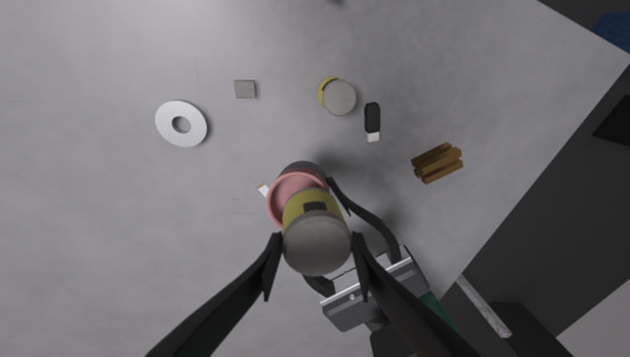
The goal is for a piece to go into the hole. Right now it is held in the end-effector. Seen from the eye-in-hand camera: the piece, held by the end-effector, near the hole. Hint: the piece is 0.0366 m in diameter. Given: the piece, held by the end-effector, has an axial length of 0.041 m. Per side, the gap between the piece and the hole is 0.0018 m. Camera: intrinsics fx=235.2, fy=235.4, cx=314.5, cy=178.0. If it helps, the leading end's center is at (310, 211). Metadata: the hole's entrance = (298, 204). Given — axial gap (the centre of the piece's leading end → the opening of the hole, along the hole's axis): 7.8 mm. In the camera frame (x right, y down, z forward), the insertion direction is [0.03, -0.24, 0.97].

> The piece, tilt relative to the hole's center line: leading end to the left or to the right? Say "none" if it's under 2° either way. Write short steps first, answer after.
Leading end at (310, 211)
30 mm back along its center line: (316, 237)
If it were straight, that would be at (308, 231)
The difference has a component of 9.0 px to the right
At about 1.83 px/mm, that's 9.0 / 1.83 = 4.9 mm
Its tail end leans asin(4.9 / 30) = 9° that way, so its leading end points to the left
=> left
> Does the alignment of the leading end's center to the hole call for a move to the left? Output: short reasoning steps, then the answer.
Leading end at (310, 211), hole at (298, 204)
Gap along the axis ≈ 7.8 mm
Pushed straight in, it lands at (311, 207)
Its miss has a component of 13.3 px to the right
Scale that way ≈ 1.43 px/mm
Offset = 13.3 / 1.43 = 9.3 mm
=> yes
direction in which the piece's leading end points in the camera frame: [-0.12, -0.35, 0.93]
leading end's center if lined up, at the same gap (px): (297, 208)
